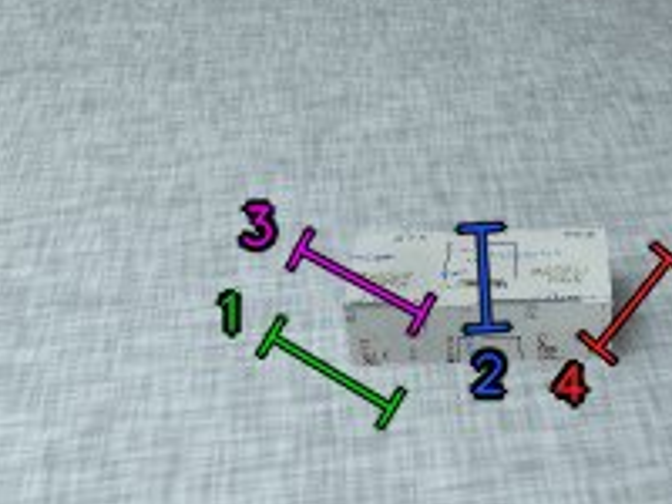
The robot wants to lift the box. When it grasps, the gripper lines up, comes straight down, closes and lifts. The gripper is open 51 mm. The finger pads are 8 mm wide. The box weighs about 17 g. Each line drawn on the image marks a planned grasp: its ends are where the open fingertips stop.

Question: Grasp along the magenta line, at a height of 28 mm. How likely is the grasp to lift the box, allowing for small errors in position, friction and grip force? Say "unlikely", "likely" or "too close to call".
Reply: unlikely
